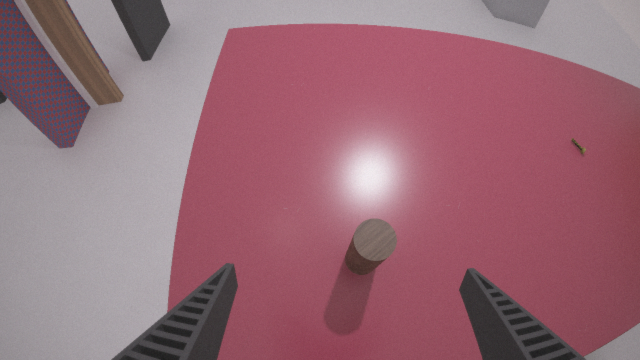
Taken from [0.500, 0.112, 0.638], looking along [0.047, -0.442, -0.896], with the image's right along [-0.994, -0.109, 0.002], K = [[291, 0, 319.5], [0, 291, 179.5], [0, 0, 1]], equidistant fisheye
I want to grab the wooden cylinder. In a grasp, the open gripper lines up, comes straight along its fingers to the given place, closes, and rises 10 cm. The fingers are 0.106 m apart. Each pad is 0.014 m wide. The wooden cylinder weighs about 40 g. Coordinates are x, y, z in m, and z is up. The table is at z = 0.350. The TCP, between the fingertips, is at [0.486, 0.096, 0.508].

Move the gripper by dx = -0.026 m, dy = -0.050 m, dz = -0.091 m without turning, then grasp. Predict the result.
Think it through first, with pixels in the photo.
Open fingertips: [311, 233] and [439, 235]
Their height above the table: 0.067 m
Way in: clear.
The fingers overlap it by 0.023 m from their tips.
Width at the pads: 0.033 m
Once gripped, the pads press on it head-on.
Weight: about 40 g
Center of mass: [367, 250]
The pads can hold that.
Answer: It's held firmly, and lifts cleanly.

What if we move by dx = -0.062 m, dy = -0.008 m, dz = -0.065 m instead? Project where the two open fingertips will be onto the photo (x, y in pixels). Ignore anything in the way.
[357, 287] and [495, 280]

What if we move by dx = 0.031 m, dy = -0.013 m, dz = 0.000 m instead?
[182, 238] and [403, 250]

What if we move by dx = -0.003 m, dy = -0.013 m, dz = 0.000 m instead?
[247, 249] and [467, 253]

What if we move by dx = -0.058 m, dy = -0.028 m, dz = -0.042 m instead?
[358, 251] and [506, 248]
